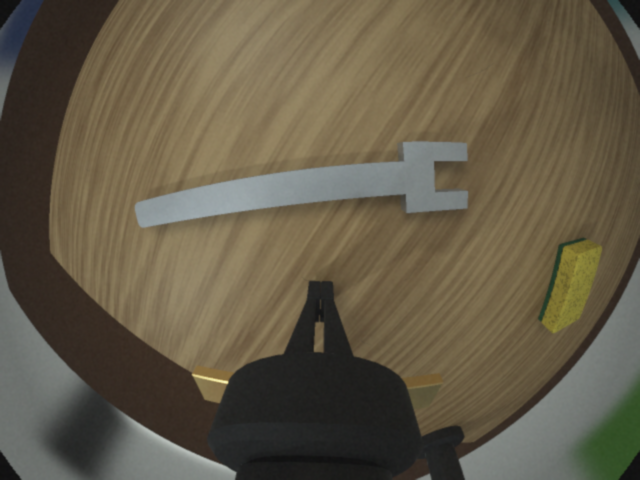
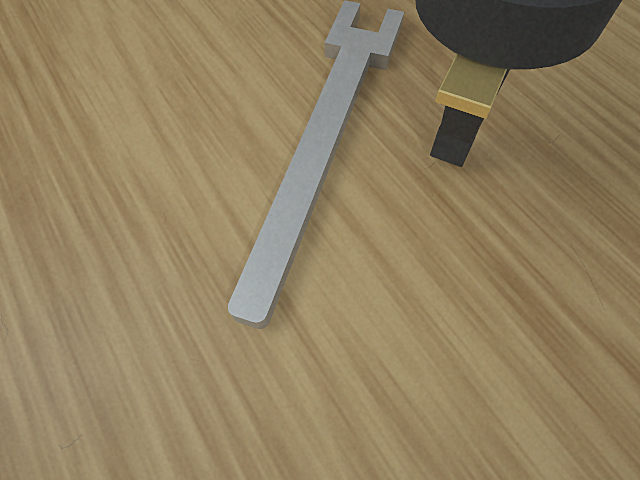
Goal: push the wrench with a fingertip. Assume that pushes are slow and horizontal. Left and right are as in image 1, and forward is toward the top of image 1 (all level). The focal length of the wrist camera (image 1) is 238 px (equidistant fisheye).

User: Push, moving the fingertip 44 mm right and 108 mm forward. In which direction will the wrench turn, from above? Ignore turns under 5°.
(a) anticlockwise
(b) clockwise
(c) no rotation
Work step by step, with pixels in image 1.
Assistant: The push goes from (320, 292) to (397, 123).
In image 1, it goes mostly up.
The center of mass is at (302, 185).
The push's line passes right of the center of mass.
Pushing up, right of the center of mass, turns it counterclockwise.
Answer: a

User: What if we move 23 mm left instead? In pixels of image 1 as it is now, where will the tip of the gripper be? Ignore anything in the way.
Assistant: (286, 292)

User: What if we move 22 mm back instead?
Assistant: (320, 318)

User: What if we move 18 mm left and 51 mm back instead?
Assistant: (297, 346)
